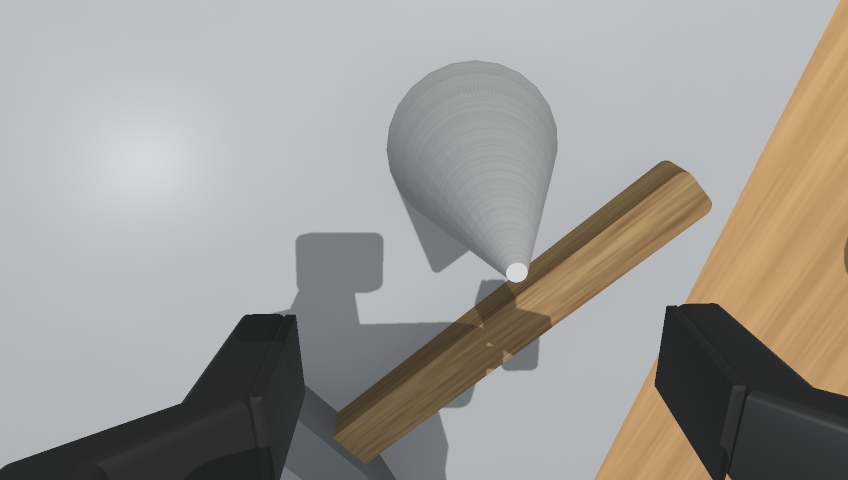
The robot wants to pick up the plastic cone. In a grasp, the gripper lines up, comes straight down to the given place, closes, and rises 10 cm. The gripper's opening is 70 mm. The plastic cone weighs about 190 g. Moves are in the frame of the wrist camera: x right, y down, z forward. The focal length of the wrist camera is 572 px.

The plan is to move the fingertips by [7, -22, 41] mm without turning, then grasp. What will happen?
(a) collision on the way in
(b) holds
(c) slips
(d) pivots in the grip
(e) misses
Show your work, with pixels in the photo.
Open fingertips: [361, 242] and [623, 235]
Their height above the table: 112 mm
Way in: clear.
The fingers overlap it by 17 mm from their tips.
Width at the pads: 14 mm
Once gripped, the pads press on it about 15° from head-on.
Weight: about 190 g
Center of mass: [479, 169], 0 mm horizontally from the middle of where it's gripped
The pads can hold that.
Answer: b

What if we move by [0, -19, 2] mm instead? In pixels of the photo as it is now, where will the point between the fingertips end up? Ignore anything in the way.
[479, 250]

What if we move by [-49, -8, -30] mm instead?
[157, 333]

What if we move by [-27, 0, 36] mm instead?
[360, 323]

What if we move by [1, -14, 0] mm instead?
[483, 277]
